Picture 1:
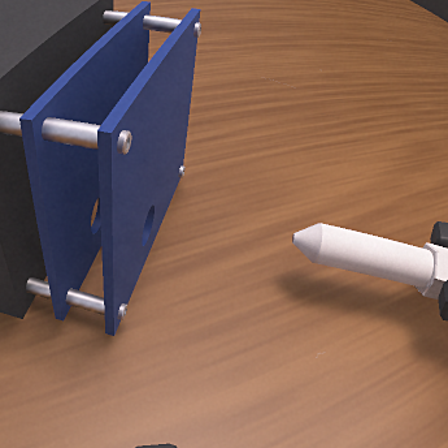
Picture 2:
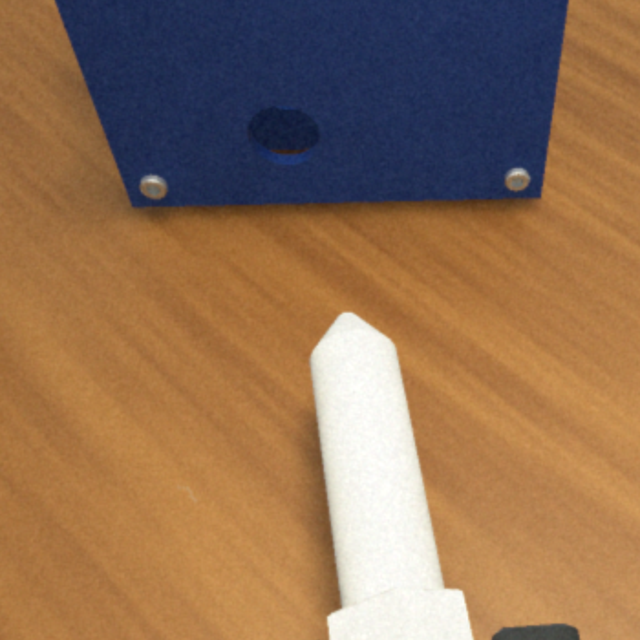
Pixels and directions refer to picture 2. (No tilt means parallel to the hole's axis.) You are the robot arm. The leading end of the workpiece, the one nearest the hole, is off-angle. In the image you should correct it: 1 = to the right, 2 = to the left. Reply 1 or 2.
1
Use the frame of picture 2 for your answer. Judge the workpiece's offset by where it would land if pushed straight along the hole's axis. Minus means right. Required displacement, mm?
11.1 mm
